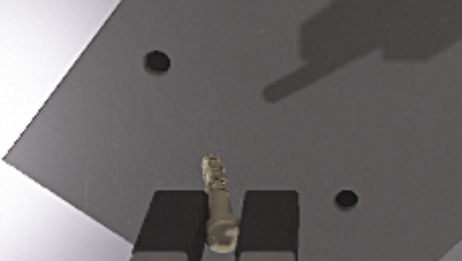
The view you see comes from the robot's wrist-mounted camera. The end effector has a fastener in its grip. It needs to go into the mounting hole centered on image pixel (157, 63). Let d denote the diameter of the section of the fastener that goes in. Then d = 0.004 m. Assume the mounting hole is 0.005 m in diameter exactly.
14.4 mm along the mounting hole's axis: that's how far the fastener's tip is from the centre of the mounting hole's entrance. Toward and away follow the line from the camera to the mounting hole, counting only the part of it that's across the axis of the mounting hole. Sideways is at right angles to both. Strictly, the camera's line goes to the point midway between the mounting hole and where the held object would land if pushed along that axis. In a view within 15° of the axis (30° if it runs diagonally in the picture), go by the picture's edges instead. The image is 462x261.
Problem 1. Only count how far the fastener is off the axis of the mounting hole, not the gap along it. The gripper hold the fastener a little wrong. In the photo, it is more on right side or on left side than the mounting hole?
Right side

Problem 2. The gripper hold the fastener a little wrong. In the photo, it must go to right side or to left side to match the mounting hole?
Left side

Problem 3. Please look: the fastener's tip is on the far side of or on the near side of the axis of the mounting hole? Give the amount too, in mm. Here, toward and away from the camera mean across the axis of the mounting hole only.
far side, 9 mm

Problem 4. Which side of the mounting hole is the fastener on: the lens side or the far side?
the far side

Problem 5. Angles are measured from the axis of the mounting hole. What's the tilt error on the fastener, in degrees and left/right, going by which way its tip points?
11° left

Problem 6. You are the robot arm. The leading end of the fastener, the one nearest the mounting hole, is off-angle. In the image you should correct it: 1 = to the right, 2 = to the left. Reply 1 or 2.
1

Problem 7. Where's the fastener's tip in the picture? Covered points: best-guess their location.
[212, 162]

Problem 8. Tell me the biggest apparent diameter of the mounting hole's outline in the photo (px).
26 px

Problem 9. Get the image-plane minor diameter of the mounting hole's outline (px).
23 px

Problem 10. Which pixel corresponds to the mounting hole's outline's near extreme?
[161, 52]

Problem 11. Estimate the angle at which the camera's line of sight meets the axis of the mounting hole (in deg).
24°

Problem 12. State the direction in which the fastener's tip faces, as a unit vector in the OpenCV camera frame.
[-0.20, -0.42, 0.89]

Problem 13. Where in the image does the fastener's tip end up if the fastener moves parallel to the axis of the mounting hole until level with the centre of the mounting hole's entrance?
[220, 129]

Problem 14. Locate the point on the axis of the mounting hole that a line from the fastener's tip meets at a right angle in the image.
[142, 91]

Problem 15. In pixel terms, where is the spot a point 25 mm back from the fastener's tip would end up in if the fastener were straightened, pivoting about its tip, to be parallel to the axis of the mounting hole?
[192, 235]
